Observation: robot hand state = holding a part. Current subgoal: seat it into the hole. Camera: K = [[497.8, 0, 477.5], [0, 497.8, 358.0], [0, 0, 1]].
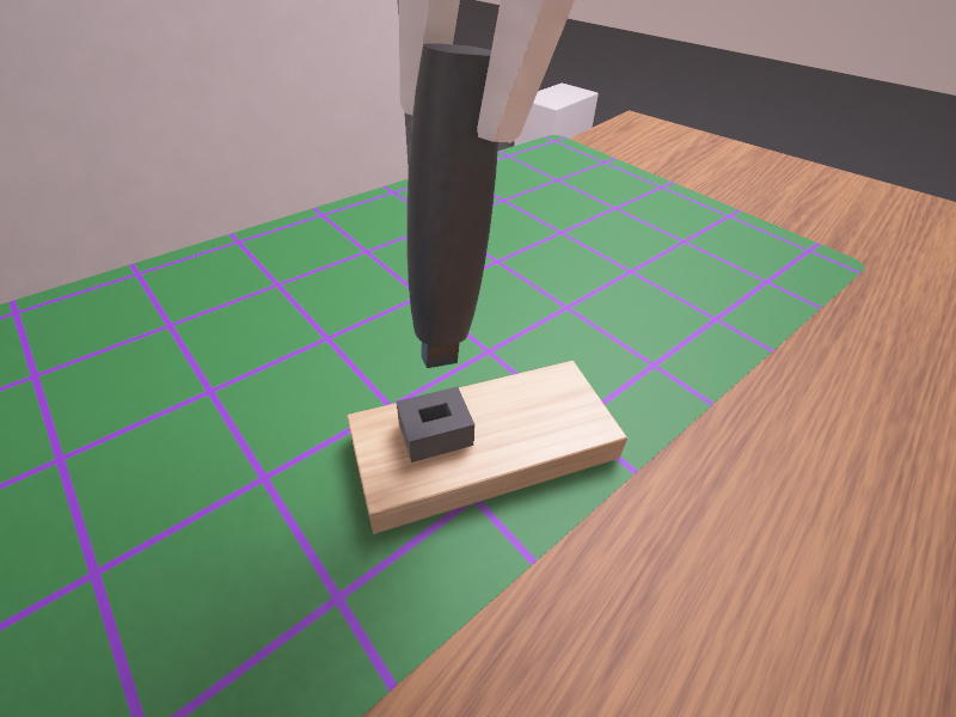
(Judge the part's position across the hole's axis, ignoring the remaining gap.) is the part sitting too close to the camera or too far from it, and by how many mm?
too close to the camera, 1 mm
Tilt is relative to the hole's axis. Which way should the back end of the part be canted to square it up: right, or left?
It should be canted left.
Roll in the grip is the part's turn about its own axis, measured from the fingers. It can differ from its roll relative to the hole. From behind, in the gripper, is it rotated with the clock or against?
with
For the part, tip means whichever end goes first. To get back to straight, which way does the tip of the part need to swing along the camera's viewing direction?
Away from the camera
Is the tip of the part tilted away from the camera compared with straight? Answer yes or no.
no
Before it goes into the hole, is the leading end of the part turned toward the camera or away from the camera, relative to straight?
toward
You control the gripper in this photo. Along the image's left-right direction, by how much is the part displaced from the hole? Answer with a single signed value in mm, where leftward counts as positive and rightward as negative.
-2 mm
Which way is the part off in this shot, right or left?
It's off to the right.
